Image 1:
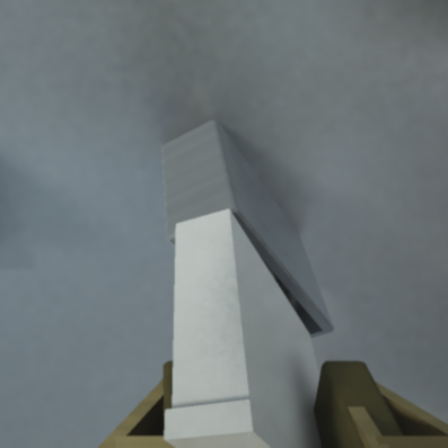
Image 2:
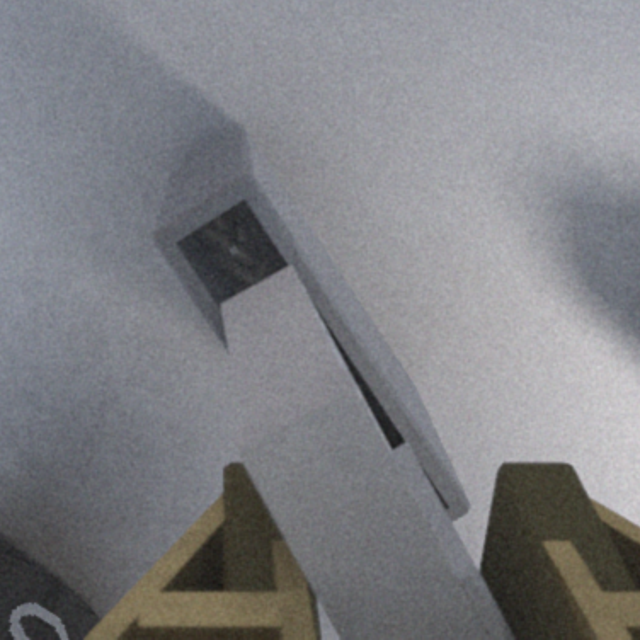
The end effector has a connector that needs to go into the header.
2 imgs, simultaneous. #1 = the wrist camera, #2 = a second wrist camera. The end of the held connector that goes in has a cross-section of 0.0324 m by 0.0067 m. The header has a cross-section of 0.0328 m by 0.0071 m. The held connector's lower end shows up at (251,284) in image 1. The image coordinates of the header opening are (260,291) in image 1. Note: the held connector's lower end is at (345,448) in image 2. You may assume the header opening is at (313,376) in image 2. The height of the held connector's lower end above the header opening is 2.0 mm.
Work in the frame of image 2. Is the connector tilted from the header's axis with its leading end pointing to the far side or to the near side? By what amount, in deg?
Far side, 1.4°
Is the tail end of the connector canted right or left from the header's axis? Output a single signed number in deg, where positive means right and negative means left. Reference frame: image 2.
4.9
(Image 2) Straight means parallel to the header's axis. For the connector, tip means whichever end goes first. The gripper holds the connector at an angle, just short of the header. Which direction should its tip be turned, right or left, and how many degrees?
Right, 4.9 degrees
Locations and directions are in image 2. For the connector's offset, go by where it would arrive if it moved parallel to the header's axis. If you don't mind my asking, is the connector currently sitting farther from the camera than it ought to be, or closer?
farther
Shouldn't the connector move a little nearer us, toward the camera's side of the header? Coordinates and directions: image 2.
Yes
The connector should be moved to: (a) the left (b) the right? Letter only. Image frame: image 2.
a
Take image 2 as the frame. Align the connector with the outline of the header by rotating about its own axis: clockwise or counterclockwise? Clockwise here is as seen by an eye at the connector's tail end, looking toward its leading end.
Counterclockwise
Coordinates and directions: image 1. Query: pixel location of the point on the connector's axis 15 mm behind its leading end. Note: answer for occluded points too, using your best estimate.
(268,415)
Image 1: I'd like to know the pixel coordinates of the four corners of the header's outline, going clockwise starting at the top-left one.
(182,241), (230,221), (323,330), (282,343)
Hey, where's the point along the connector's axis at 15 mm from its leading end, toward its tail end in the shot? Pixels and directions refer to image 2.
(403,592)
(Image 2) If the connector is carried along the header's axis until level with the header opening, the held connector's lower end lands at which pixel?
(341,433)
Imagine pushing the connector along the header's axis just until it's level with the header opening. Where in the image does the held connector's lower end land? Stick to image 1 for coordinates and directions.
(248,270)
